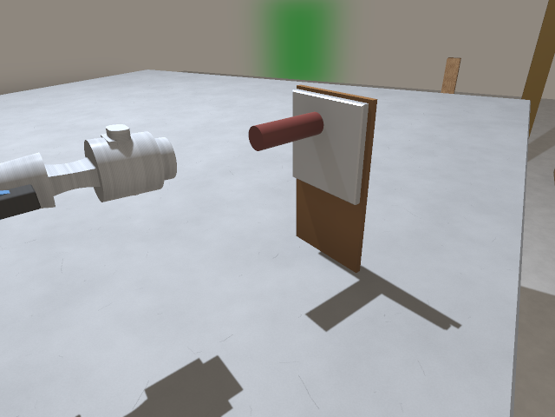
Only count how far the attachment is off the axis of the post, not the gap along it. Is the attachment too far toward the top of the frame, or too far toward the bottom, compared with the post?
Too far toward the top
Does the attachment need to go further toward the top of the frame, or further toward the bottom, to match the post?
Further toward the bottom
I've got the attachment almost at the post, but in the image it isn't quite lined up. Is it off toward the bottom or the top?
top
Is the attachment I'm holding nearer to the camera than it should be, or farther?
It's farther than it should be.
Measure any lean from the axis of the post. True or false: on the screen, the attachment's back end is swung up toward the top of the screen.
True
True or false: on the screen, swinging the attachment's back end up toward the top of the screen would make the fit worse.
True
